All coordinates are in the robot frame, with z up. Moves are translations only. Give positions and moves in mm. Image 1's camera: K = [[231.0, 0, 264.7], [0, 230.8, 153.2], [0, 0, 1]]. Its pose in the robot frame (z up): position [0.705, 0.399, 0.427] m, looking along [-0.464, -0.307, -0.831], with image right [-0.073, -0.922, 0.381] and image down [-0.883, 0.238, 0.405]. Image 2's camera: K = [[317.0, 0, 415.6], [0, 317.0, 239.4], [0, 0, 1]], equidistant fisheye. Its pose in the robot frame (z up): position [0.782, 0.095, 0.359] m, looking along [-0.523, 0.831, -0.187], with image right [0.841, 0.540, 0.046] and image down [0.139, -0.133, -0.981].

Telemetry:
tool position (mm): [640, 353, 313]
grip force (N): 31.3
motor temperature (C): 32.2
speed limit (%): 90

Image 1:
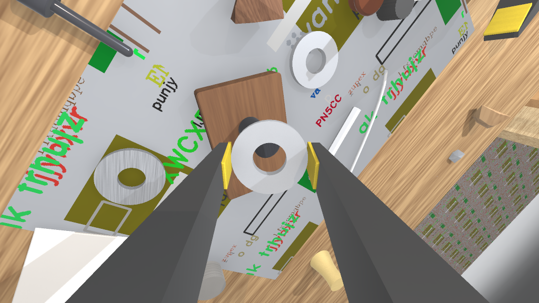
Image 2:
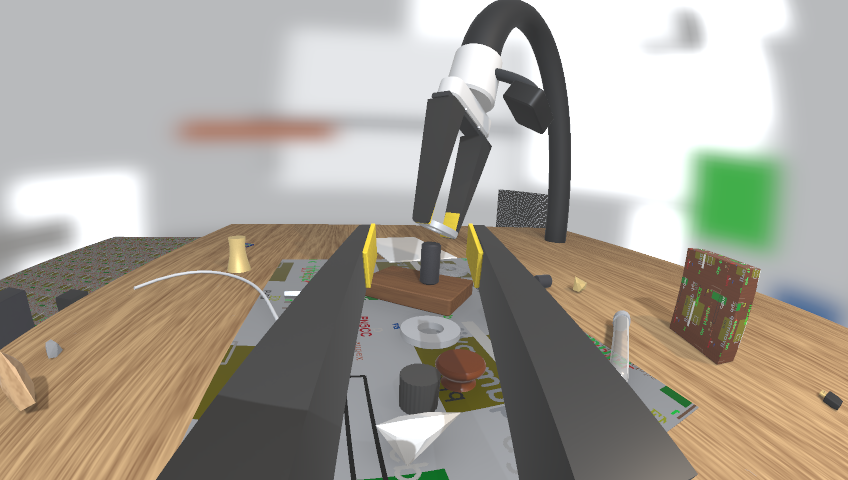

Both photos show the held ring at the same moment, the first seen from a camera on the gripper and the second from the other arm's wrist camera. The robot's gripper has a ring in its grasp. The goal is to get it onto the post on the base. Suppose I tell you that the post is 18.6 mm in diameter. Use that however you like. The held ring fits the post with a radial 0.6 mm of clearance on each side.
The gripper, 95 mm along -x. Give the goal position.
[545, 353, 313]
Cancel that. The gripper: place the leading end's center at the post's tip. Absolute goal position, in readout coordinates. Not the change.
[641, 348, 301]
